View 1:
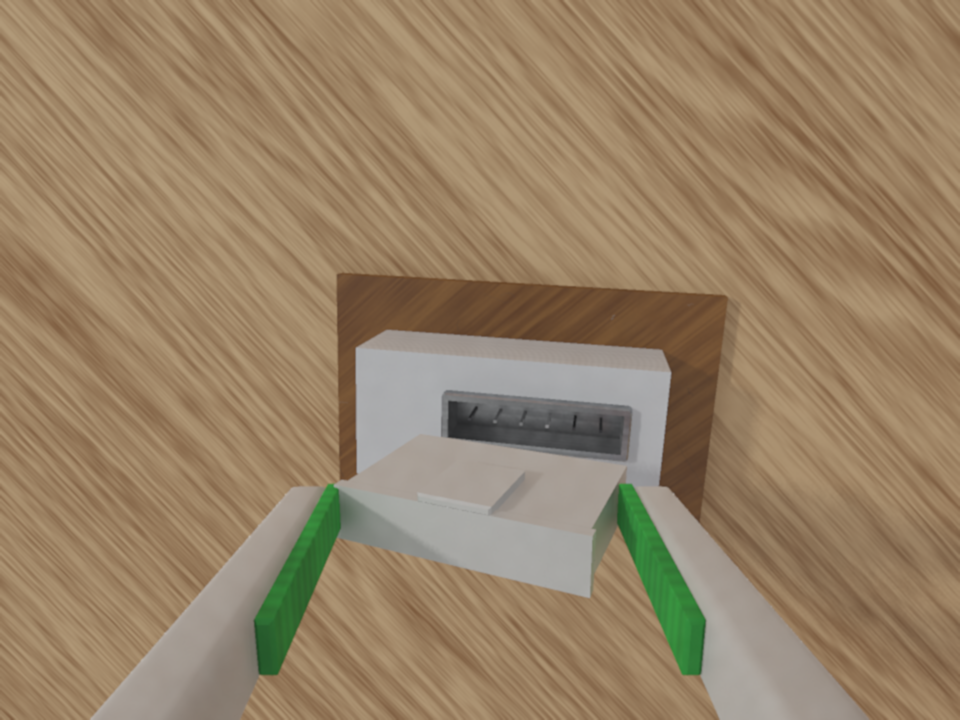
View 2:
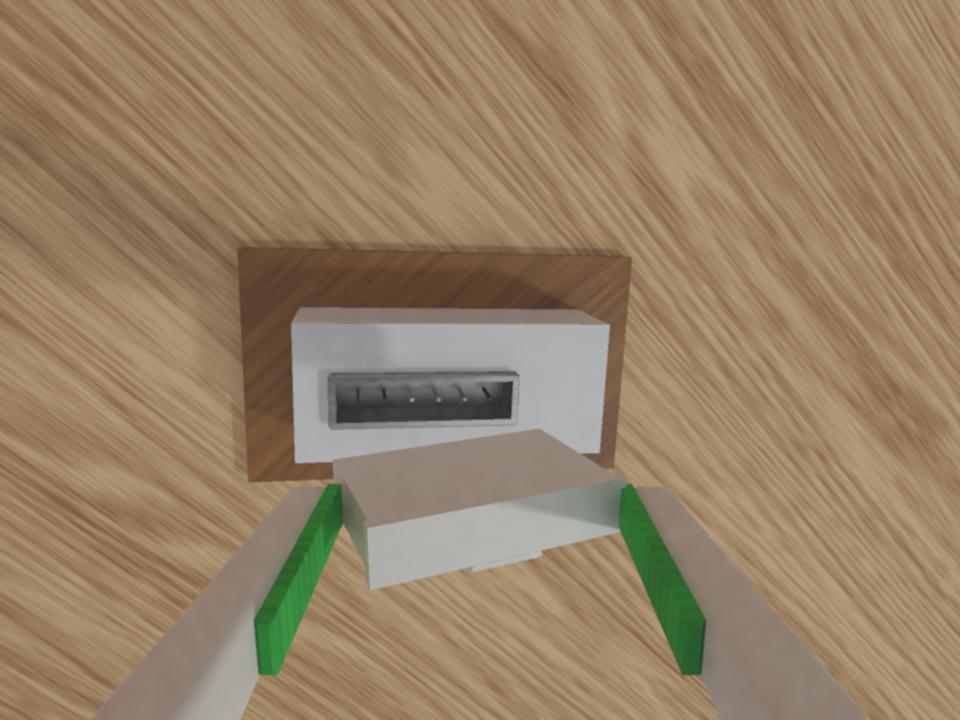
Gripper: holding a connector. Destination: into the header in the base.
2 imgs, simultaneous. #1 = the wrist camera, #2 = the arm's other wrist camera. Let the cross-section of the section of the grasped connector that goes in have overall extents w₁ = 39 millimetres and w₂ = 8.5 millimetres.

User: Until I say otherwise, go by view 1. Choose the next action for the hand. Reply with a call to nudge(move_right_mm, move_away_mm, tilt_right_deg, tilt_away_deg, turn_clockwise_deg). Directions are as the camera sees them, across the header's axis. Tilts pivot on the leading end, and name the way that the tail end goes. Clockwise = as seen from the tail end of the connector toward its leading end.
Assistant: nudge(0.4, 2.4, 13, -4, 2)
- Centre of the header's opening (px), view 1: (533, 427)
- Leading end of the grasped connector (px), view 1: (517, 470)
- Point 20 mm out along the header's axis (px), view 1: (522, 460)
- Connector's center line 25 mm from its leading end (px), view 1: (457, 532)
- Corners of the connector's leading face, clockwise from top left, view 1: (421, 433), (627, 465), (624, 512), (421, 475)
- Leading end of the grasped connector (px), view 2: (442, 464)
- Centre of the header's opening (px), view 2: (426, 401)
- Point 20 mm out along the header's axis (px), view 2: (436, 431)
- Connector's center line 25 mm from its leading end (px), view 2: (503, 525)
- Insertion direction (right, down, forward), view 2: [-0.18, -0.23, 0.96]
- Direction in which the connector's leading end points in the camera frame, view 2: [-0.40, -0.21, 0.89]
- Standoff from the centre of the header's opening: 3.09 cm
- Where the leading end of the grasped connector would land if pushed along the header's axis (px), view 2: (425, 412)
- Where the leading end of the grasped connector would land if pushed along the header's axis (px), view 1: (534, 417)
